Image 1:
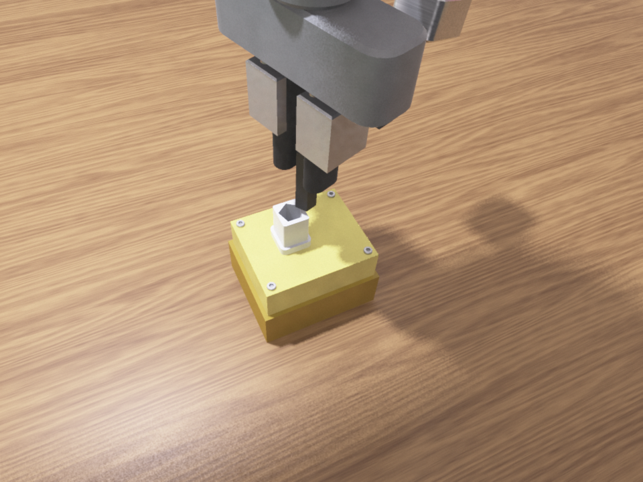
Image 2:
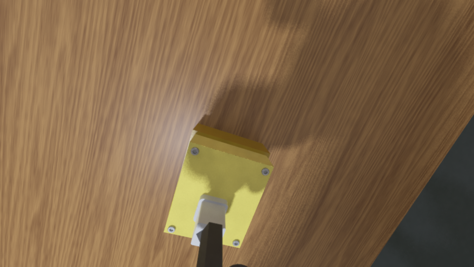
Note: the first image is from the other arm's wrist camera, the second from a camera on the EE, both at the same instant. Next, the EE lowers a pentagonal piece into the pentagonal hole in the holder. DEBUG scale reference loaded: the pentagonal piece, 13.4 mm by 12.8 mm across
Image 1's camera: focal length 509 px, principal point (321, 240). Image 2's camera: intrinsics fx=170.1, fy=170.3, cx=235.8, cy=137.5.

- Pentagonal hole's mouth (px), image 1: (290, 212)
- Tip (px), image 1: (305, 203)
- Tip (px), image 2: (213, 230)
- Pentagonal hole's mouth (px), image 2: (208, 236)
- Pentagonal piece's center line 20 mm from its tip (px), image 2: (211, 262)
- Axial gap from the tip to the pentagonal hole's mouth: 5 mm
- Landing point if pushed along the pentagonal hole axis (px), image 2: (213, 224)
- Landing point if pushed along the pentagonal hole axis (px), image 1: (305, 208)
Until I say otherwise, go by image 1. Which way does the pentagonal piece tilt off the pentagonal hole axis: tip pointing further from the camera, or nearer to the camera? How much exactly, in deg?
0.0°
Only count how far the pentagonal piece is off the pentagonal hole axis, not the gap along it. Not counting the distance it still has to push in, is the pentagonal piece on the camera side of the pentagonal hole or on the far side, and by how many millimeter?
On the far side, 3 mm.
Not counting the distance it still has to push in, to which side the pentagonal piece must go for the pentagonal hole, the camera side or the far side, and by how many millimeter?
To the camera side, 3 mm.
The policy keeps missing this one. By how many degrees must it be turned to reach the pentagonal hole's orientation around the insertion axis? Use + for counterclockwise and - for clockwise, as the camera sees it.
-19.0°
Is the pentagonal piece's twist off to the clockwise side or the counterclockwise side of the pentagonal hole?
counterclockwise
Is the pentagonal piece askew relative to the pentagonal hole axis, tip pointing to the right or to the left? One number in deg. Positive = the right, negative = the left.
0.0
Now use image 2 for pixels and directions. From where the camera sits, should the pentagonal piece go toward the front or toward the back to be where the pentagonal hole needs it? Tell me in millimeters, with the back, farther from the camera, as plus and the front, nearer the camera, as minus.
+9 mm
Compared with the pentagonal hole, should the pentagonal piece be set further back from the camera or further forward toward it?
Further back
